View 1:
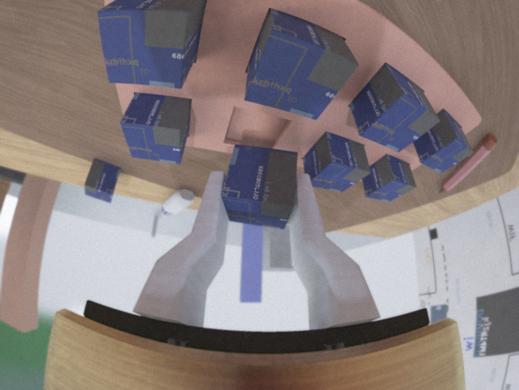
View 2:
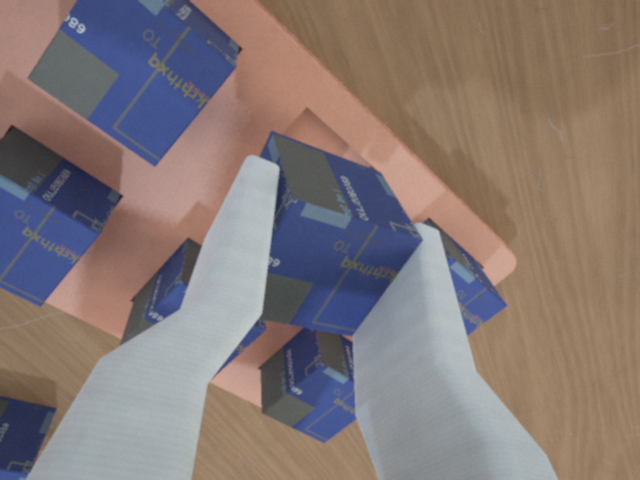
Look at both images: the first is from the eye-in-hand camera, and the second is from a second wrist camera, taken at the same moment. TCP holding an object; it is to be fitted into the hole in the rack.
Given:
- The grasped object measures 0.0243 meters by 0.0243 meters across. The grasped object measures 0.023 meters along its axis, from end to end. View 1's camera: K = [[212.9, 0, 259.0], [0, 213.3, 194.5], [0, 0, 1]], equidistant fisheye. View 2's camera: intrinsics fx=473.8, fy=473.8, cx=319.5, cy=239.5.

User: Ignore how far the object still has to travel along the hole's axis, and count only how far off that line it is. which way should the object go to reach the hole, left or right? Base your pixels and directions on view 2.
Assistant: right
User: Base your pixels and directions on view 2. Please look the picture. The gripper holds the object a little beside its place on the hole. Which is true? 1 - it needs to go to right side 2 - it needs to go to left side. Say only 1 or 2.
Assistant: 1
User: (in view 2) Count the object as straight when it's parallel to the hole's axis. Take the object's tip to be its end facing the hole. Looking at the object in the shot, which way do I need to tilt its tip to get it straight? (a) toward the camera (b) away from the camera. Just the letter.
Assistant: b
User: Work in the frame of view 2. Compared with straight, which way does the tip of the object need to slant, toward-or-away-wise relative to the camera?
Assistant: Away from the camera
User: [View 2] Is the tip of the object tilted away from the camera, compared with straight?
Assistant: No
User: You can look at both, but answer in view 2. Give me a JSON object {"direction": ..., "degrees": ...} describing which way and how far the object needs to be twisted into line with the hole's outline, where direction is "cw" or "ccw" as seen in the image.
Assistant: {"direction": "cw", "degrees": 17}
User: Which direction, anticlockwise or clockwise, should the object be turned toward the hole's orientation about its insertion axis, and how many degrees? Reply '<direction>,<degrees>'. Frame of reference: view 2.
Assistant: clockwise,17
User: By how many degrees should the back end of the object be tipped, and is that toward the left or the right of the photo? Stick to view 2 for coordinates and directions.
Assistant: 4°, toward the left.
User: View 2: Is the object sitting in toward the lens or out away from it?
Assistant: in
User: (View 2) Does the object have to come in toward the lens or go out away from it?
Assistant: out
